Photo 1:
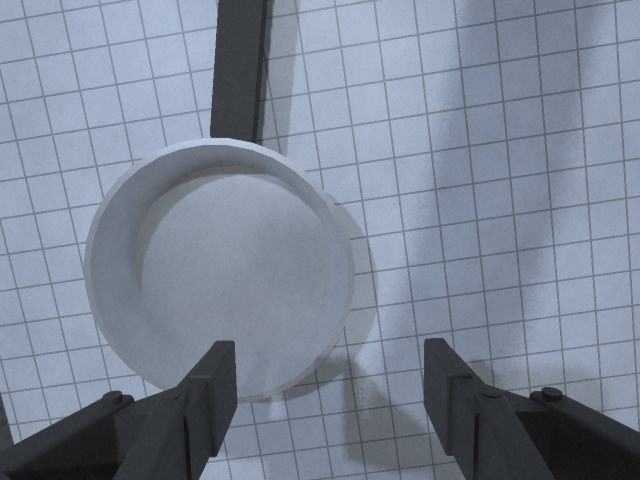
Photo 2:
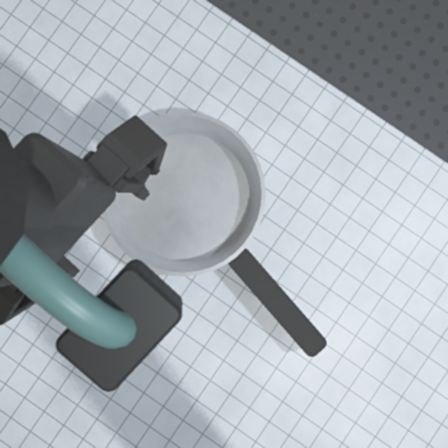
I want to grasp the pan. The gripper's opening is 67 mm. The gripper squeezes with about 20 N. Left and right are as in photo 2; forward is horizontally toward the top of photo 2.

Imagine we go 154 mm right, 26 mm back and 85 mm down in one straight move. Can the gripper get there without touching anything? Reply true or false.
false
